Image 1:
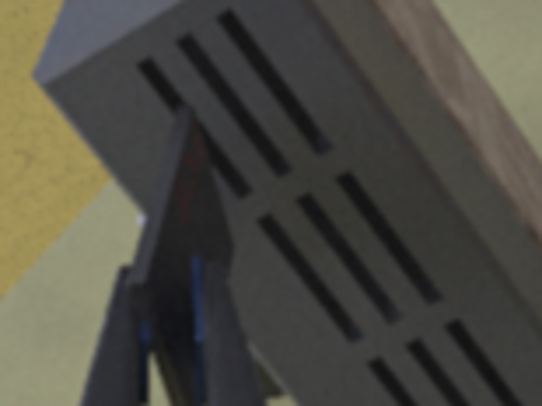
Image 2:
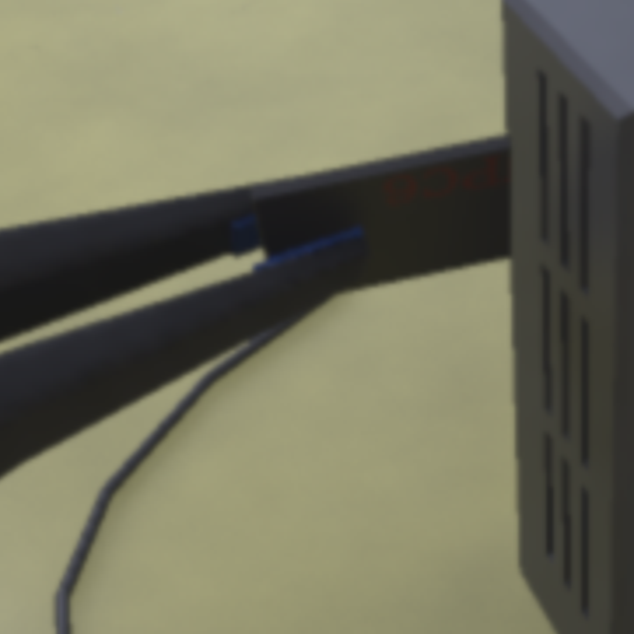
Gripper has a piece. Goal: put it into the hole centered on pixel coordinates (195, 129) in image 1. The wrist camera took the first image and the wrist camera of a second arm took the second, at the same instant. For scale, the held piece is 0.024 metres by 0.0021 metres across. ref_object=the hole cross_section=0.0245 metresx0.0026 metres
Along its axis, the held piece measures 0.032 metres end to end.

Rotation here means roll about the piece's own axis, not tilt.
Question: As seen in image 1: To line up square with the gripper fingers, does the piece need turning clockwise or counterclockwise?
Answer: clockwise
